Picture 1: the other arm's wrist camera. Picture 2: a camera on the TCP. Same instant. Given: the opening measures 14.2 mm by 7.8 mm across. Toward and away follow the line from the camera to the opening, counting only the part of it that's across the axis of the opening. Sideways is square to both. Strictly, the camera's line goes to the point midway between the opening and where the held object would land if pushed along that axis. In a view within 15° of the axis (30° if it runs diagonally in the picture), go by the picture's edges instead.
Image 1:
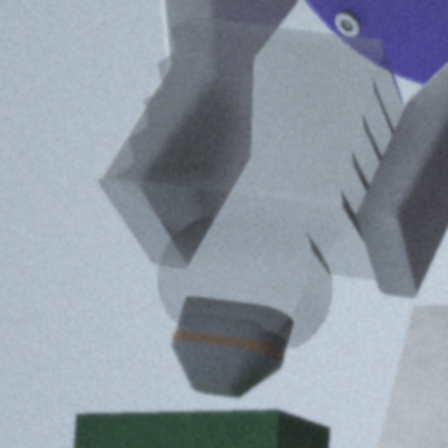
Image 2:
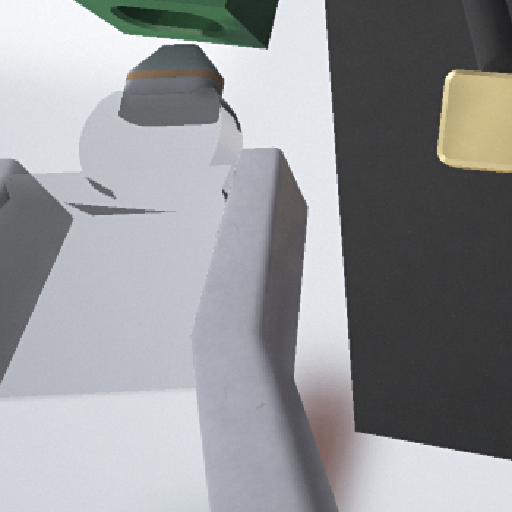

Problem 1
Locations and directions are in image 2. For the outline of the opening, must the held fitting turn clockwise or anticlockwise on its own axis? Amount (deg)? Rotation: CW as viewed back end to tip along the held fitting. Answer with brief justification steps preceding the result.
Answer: Across its tip, its midline runs from (162, 49) to (201, 47)
Matched to the opening, that would run from (162, 49) to (201, 47)
So it's rolled about 0°
Answer: 0°
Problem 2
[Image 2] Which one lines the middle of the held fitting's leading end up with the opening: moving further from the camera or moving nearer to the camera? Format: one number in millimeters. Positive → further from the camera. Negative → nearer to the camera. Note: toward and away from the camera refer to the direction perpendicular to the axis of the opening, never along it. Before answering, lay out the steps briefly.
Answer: Image 2: tip at (182, 48), opening at (170, 22)
Image 1: tip at (216, 393), opening at (214, 420)
Let g be the gap along the axis, d the offset away from image 2's camera, and s the offset to the right in image 2
s ≈ 2.3 mm
In image 2 it looks 3.2 mm out along the axis: 0.96 g + 0.29 d = 3.2
In image 1 it looks 0.0 mm across the axis (right is positive): -0.85 d + 0.53 s = 0.0
Solving: g = 2.9 mm, d = 1.4 mm
Answer: -1.4
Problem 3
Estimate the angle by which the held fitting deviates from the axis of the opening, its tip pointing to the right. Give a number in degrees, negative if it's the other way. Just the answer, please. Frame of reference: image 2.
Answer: -4
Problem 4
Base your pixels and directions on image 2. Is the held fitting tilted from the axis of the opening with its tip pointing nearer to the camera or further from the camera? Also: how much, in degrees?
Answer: 12° further
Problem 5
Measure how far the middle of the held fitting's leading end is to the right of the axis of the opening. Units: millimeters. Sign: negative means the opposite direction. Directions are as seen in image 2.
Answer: 2.3
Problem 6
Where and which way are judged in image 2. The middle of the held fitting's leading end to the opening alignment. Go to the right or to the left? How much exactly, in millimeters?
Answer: 2.3 mm left
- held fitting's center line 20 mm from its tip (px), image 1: (261, 242)
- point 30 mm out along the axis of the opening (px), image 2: (109, 239)
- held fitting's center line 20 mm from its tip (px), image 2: (157, 184)
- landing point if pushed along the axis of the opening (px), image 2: (187, 29)
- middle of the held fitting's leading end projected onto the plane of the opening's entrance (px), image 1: (214, 417)
